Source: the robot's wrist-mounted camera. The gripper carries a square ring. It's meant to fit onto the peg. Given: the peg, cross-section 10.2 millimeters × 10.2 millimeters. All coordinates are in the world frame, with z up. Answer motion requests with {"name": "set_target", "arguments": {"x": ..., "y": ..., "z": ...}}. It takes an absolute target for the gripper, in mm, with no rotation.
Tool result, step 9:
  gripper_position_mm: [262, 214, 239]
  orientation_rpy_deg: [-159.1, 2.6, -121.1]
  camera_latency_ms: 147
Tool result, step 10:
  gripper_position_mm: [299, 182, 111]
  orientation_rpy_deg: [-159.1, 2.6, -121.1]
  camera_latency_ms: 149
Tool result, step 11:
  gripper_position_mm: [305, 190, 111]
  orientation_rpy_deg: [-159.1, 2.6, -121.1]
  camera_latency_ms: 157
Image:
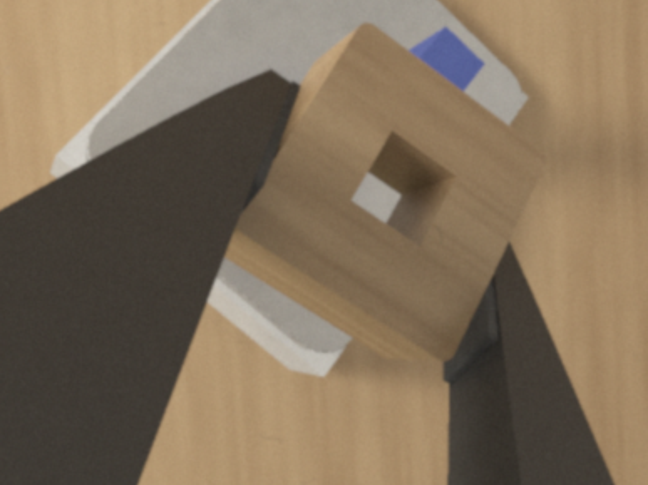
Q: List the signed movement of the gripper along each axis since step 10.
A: [6, 8, 0]
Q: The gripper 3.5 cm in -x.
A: {"name": "set_target", "arguments": {"x": 270, "y": 190, "z": 111}}
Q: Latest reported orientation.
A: [-159.1, 2.6, -121.1]
